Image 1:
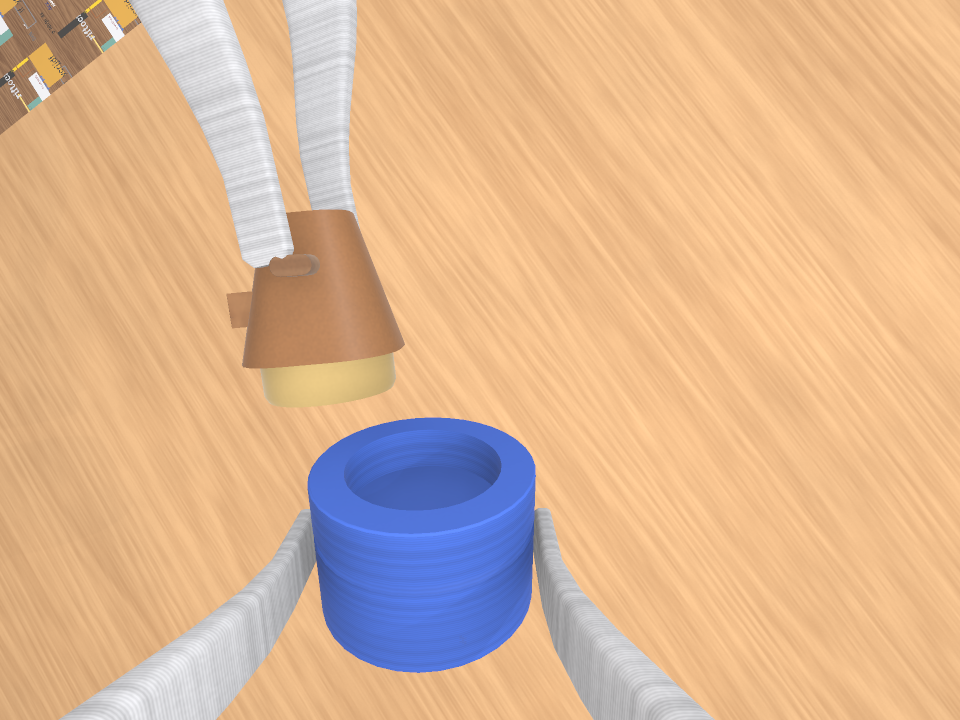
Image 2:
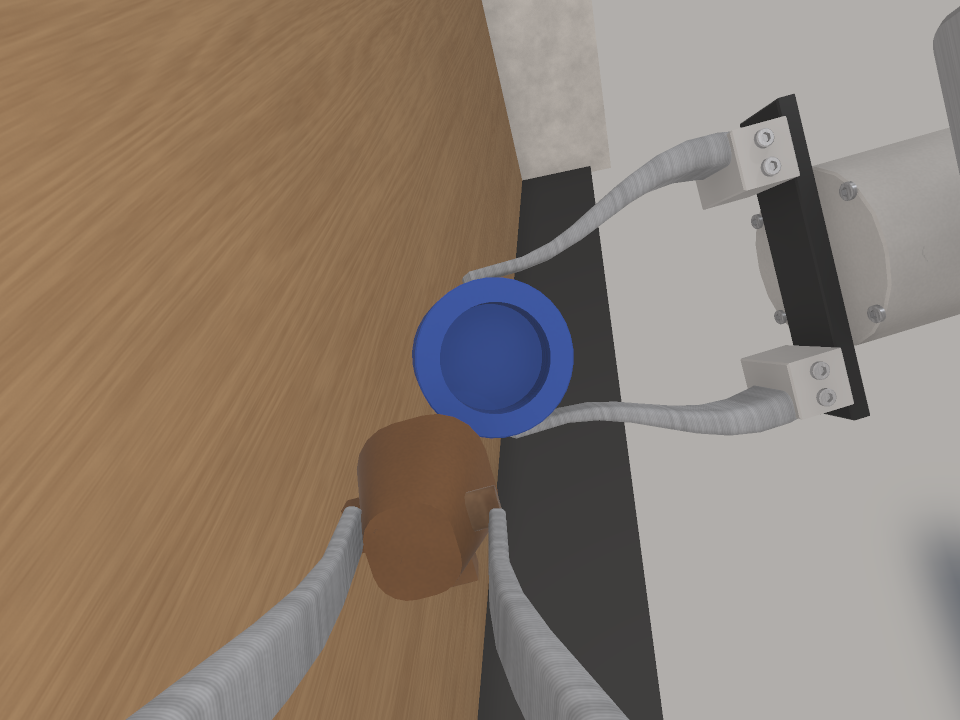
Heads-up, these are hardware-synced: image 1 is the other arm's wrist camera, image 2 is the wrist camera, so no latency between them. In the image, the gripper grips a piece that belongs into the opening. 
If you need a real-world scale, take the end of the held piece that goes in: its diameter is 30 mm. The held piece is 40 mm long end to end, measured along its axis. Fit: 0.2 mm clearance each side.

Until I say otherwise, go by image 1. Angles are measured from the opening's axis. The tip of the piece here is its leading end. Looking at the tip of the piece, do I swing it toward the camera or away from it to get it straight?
Away
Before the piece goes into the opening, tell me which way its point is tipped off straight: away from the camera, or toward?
Toward
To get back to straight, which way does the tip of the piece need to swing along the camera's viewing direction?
Away from the camera
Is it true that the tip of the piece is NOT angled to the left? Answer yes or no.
yes
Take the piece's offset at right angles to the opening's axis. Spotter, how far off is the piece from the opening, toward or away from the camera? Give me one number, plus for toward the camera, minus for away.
-29.5 mm
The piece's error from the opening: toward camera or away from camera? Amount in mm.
Away from camera, 29.5 mm.
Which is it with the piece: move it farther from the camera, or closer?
Move it closer to the camera, 29.5 mm.
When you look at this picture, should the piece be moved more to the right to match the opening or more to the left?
right
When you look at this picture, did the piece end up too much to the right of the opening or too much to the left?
left
